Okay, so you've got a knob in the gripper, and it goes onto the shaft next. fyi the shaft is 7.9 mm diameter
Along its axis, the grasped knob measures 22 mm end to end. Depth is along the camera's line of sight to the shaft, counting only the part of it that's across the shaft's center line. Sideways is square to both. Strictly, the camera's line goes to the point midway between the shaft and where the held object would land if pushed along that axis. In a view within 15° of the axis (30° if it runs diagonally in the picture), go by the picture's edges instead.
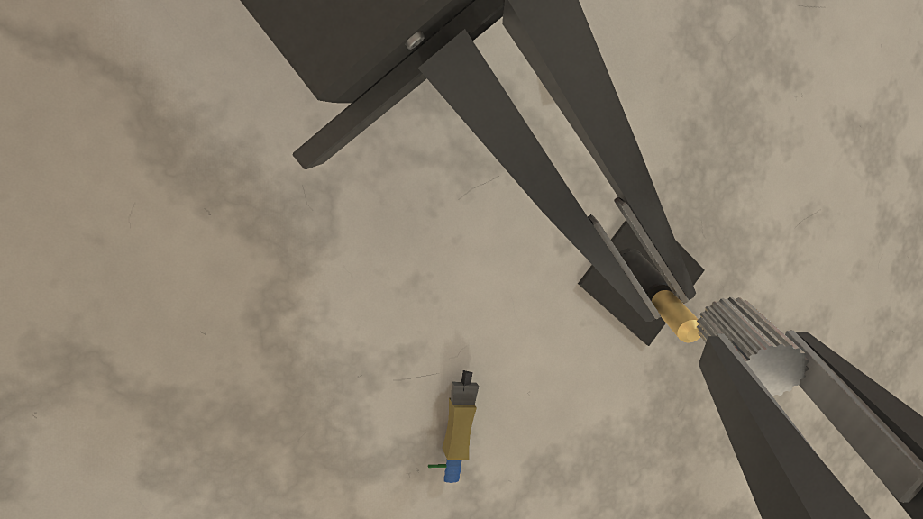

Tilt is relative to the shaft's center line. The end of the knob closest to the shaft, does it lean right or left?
It leans right.
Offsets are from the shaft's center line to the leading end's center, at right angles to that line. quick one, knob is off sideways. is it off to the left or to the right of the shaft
to the right
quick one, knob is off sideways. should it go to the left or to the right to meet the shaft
to the left
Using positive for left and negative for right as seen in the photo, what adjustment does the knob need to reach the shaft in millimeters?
+8.9 mm
